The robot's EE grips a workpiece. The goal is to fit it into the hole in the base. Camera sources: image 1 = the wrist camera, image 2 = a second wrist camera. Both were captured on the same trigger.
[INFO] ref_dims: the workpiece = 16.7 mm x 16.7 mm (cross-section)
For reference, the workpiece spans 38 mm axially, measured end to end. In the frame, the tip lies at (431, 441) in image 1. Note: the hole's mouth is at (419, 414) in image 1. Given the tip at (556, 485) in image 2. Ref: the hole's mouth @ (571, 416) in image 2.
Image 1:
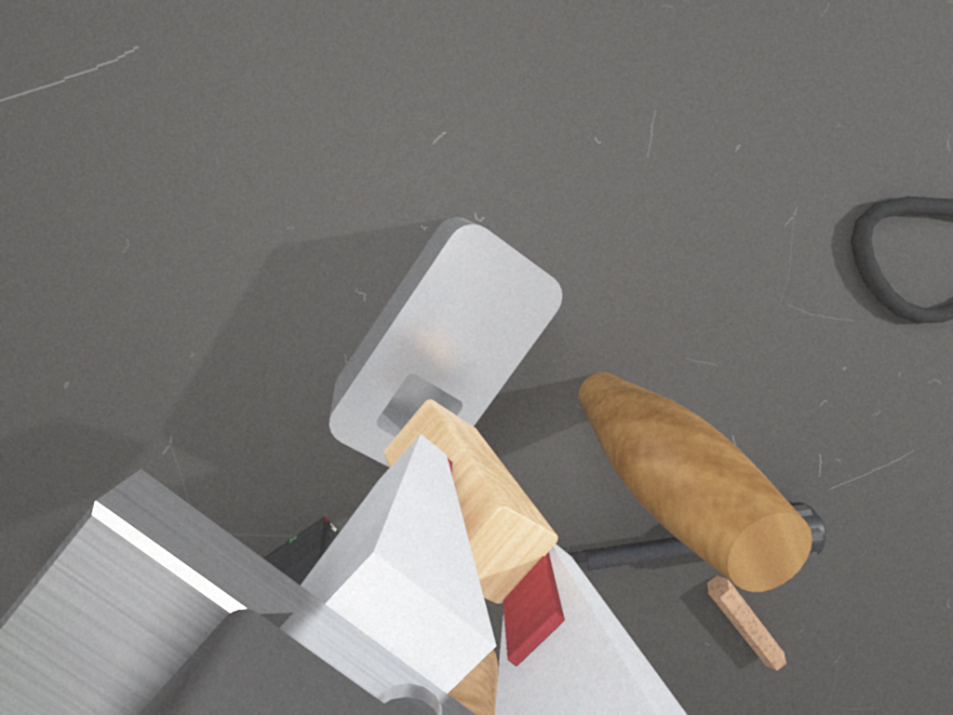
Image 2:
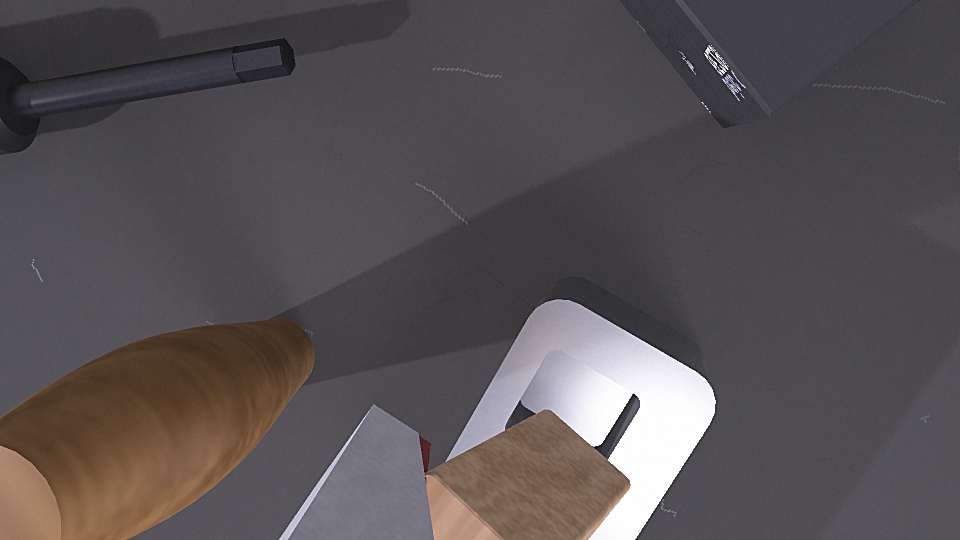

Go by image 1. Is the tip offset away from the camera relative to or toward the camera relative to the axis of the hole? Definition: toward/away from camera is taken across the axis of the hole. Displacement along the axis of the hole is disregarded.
Toward
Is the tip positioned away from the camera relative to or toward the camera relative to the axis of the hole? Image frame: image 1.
Toward
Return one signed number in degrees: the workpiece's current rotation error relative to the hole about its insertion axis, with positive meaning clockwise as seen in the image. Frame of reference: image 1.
6.3
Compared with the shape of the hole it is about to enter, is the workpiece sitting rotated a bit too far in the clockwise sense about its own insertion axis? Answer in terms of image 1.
Yes
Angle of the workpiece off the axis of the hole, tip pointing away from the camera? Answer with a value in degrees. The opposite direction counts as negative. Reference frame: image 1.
-9.0
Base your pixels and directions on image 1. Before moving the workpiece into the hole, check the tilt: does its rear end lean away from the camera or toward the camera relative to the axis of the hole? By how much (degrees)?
9.0 degrees away
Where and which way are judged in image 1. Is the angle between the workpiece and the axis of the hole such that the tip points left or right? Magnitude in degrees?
10.8 degrees left
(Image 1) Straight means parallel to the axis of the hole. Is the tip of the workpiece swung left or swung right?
It's swung left.
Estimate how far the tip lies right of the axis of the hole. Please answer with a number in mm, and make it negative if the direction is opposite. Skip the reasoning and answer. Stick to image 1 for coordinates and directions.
1.2
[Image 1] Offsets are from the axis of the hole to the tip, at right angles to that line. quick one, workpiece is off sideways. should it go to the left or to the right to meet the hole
to the left
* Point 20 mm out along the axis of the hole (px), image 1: (427, 448)
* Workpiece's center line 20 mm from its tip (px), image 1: (462, 493)
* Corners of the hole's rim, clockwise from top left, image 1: (410, 371), (465, 403), (428, 455), (373, 425)
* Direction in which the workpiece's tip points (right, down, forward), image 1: [-0.39, -0.40, 0.83]
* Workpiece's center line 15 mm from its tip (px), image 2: (519, 514)
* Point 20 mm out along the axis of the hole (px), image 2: (560, 456)
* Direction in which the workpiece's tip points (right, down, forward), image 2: [0.40, -0.03, 0.92]
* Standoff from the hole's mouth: 23.1 mm
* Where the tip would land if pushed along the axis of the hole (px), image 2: (570, 435)
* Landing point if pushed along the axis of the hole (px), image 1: (421, 402)
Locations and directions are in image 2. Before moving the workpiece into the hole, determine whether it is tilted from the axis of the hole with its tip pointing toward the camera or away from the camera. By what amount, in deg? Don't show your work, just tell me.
2.1 degrees away
